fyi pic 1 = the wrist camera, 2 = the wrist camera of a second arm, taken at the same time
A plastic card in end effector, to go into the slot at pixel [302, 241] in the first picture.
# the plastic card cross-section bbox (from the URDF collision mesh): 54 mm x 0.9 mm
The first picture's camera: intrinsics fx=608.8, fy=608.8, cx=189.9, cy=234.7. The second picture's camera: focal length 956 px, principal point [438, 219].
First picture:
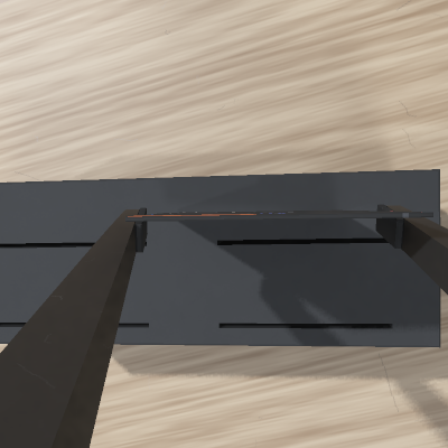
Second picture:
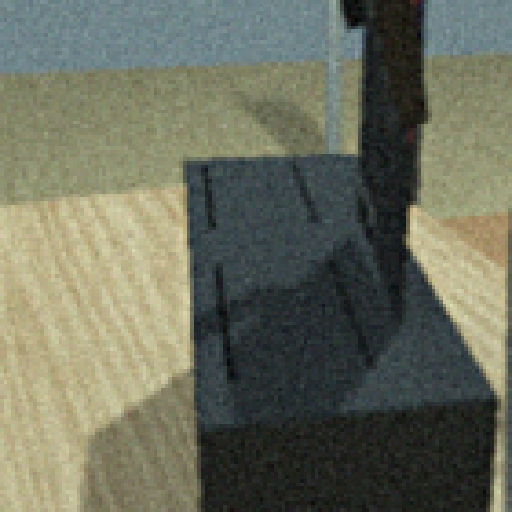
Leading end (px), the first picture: [251, 212]
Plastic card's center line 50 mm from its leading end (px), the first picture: [263, 214]
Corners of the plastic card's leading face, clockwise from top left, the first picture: [171, 212], [333, 210], [333, 213], [171, 215]
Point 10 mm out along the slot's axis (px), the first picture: [304, 243]
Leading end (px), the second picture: [376, 263]
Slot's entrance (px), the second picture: [348, 306]
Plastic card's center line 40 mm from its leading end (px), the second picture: [385, 105]
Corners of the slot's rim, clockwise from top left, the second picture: [326, 258], [333, 258], [376, 366], [368, 366]
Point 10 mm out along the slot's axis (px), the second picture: [349, 265]
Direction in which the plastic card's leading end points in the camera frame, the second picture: [-0.07, 0.89, 0.44]
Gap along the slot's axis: 3 mm
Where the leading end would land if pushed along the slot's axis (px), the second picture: [376, 273]
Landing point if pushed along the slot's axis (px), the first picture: [252, 212]
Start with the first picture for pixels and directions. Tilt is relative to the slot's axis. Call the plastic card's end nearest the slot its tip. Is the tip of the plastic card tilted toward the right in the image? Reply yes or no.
no
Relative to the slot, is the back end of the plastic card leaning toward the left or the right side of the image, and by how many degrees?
Toward the right side, 5 degrees
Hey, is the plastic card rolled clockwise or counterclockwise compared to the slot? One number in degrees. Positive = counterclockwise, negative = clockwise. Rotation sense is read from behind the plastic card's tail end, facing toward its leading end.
0
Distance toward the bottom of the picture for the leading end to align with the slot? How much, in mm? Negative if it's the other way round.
9
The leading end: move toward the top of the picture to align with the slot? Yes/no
No
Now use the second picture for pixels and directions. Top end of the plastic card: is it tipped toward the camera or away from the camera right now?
toward
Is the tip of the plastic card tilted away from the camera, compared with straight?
Yes
